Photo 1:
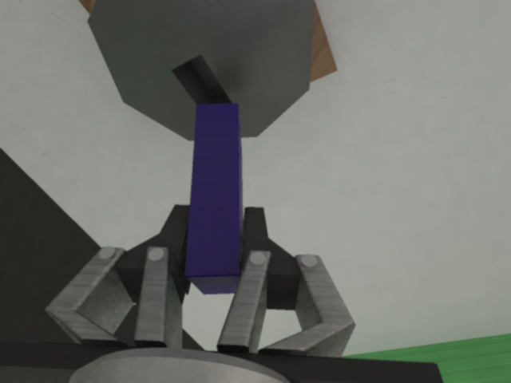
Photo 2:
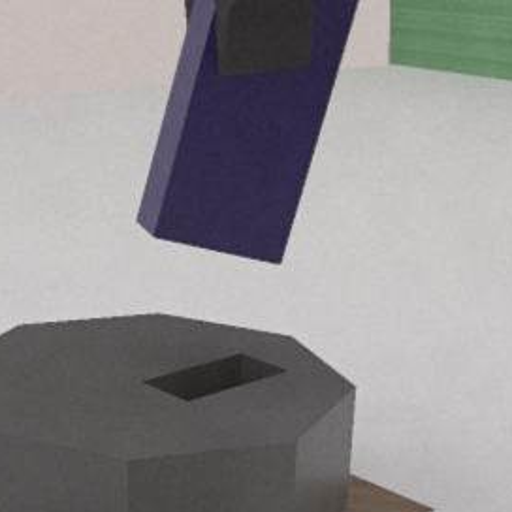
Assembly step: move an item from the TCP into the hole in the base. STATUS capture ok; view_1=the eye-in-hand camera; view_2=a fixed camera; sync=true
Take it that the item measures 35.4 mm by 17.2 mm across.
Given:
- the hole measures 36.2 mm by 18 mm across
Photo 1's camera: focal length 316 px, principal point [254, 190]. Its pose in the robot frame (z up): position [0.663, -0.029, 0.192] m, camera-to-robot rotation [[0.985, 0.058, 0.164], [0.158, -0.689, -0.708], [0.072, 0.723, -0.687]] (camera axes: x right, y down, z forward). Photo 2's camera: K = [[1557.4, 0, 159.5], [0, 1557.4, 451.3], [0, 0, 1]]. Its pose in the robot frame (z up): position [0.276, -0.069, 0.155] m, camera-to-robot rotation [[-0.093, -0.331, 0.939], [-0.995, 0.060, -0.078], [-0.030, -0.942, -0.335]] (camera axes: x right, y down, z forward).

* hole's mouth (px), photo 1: [206, 91]
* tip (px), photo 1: [221, 129]
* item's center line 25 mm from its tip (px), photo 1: [220, 176]
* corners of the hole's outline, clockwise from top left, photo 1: [170, 70], [200, 54], [237, 111], [210, 123]
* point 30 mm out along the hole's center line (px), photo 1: [199, 126]
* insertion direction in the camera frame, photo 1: [0.00, -0.75, 0.66]
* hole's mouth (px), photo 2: [215, 376]
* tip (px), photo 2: [207, 244]
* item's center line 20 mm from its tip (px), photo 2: [228, 168]
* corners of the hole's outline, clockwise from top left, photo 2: [140, 381], [241, 353], [289, 371], [187, 401]
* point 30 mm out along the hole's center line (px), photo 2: [220, 264]
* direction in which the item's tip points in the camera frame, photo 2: [-0.26, 0.92, 0.29]
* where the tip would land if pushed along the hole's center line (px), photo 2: [203, 362]
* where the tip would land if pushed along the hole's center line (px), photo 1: [225, 91]
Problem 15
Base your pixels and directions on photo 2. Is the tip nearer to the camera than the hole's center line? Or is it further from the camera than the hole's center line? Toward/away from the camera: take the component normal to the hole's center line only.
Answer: further
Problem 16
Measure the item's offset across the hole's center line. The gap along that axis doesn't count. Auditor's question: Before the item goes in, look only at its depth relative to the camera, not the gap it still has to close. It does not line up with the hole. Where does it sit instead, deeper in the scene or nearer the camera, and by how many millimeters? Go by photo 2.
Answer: Deeper in the scene, 10 mm
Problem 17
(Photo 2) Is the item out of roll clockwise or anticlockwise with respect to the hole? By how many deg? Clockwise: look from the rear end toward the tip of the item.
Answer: 26° clockwise
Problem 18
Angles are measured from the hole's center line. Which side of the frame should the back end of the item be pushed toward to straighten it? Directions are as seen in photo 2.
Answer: Left
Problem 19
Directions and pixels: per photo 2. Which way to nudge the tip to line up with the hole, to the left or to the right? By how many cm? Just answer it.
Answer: 0.3 cm right
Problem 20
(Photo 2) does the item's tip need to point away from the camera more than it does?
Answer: yes
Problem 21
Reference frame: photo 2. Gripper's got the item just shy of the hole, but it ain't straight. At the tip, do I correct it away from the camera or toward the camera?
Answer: Away
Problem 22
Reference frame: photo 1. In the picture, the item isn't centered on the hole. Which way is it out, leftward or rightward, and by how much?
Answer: Rightward, 10 mm
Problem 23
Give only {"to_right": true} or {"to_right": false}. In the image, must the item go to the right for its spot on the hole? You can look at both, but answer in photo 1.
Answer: {"to_right": false}
